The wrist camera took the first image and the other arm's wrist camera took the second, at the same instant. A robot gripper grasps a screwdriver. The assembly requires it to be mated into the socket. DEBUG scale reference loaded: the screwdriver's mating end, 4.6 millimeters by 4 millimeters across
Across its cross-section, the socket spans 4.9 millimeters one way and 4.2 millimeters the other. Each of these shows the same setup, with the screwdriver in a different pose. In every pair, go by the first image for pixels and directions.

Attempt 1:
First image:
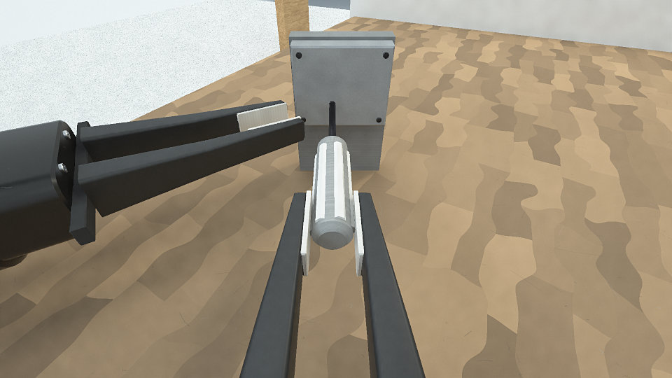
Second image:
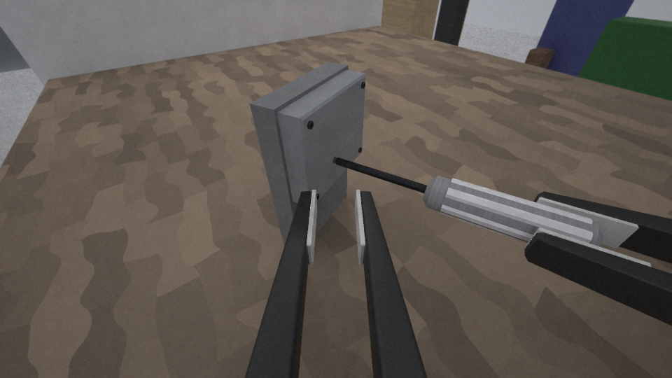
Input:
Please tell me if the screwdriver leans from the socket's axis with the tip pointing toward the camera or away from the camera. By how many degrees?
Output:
0 degrees
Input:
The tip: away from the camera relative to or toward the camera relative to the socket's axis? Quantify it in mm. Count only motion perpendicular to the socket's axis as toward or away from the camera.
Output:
0.0 mm

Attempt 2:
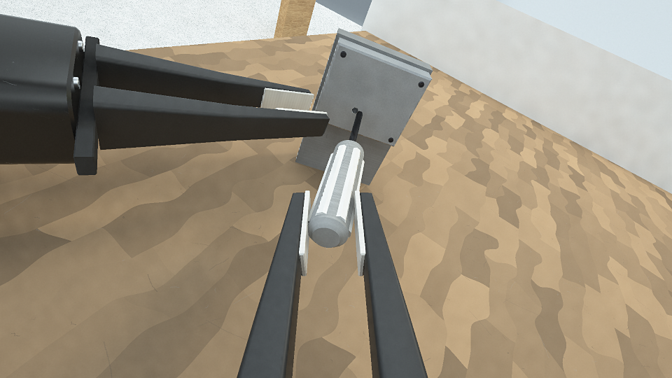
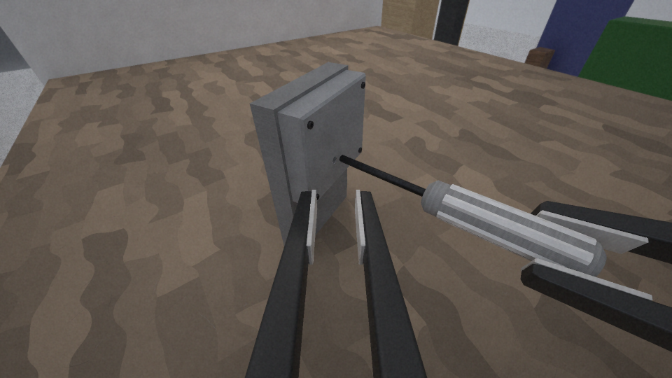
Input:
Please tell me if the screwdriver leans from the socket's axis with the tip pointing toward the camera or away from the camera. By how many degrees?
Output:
Away, 3 degrees
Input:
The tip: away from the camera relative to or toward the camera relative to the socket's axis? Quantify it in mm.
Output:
Away, 1.3 mm

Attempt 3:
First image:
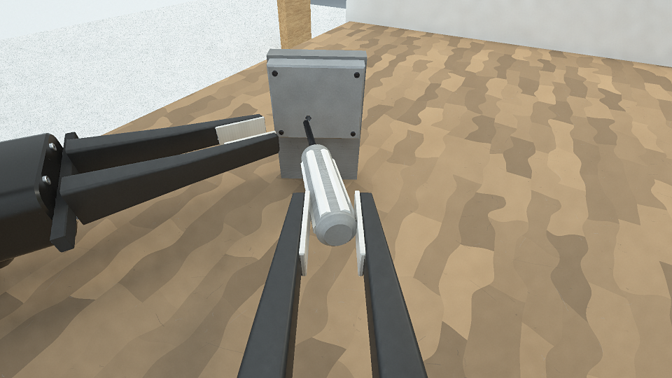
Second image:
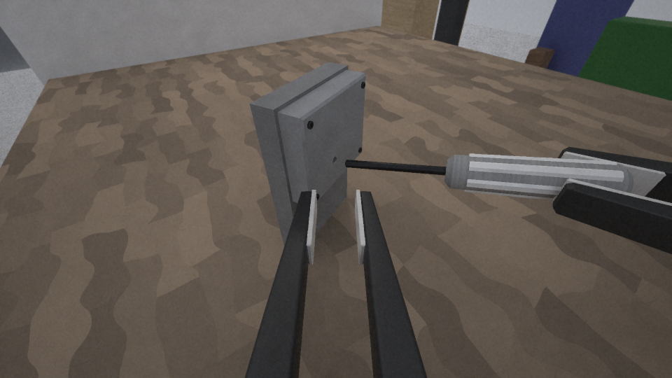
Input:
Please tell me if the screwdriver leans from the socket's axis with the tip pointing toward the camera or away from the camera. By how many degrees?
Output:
Away, 9 degrees
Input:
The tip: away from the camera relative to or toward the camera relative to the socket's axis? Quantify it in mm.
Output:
Toward, 0.9 mm
